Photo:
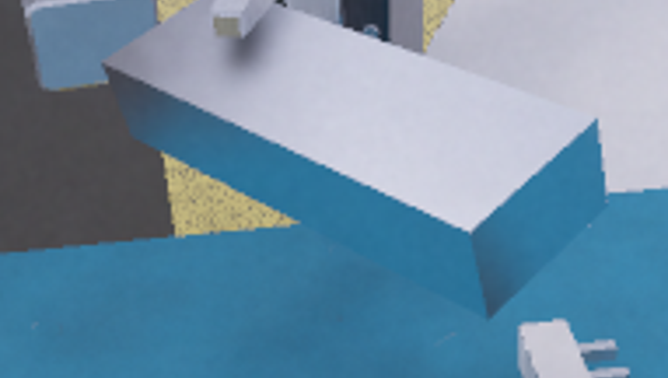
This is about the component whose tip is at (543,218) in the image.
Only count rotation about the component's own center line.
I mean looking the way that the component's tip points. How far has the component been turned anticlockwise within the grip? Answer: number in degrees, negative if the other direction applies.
-14.1

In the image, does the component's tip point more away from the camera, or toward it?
Toward

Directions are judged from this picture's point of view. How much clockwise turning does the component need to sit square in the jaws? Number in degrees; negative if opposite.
14.1
